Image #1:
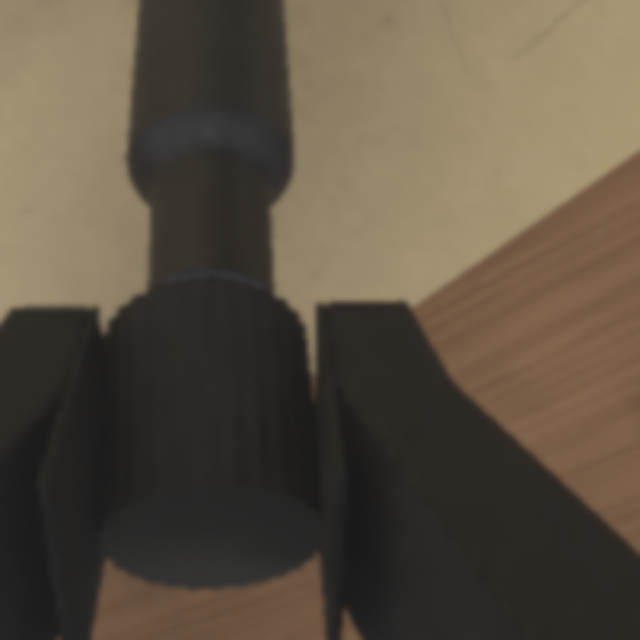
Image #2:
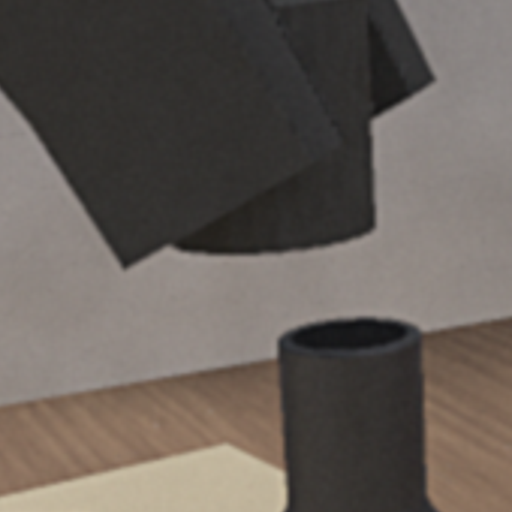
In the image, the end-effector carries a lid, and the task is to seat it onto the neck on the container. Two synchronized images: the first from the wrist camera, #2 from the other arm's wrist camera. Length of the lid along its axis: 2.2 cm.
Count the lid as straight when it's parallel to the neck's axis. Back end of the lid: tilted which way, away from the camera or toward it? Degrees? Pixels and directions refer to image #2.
Away from the camera, 2°
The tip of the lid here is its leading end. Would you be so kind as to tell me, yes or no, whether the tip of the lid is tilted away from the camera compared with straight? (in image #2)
No
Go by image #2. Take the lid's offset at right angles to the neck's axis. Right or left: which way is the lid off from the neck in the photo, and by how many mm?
Left, 7.1 mm
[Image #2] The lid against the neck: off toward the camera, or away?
away
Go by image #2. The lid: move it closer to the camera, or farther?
Closer
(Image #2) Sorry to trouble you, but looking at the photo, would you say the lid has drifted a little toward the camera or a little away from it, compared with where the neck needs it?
away
